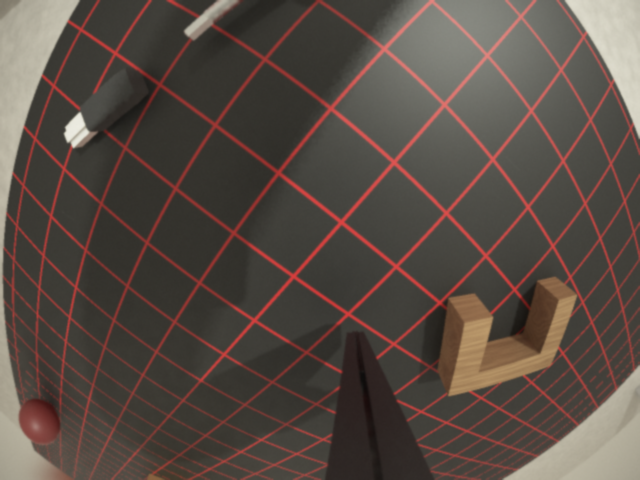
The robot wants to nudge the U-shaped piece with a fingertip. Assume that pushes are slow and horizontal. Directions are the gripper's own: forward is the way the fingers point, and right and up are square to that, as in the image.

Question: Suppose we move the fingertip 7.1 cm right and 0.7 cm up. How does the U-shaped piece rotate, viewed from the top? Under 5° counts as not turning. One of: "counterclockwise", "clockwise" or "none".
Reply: clockwise

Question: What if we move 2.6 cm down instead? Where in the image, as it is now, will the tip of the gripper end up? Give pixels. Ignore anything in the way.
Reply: [354, 381]

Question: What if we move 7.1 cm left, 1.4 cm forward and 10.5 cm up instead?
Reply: [169, 108]

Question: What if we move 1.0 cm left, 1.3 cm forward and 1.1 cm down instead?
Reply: [331, 343]
